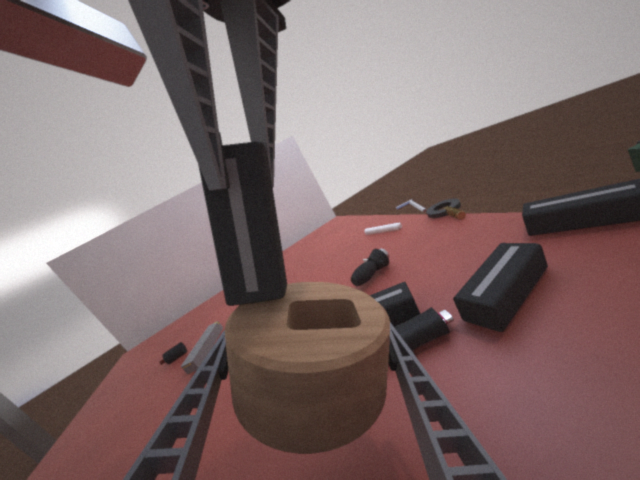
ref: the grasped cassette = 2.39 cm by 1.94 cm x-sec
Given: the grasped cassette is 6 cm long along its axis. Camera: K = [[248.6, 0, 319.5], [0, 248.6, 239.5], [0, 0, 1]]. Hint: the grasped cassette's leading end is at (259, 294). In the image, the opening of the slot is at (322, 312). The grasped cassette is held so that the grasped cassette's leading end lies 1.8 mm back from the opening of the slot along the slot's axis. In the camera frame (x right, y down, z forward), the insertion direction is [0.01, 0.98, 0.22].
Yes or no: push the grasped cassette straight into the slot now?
No. Tilt the grasped cassette's rear end 6° right and 4° to the near side, pivoting on its leading end. Move the grasped cassette 25 mm right and 17 mm to the near side. Then push it straight in.

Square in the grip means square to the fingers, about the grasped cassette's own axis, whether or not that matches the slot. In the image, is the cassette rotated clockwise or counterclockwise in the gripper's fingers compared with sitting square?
counterclockwise
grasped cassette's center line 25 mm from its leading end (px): (249, 237)
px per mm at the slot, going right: 2.6
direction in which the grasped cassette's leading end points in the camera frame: [0.12, 0.98, 0.17]
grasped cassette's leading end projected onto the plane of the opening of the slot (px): (259, 297)
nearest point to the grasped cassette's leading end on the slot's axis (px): (322, 308)
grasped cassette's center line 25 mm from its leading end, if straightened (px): (255, 237)
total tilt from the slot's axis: 7°
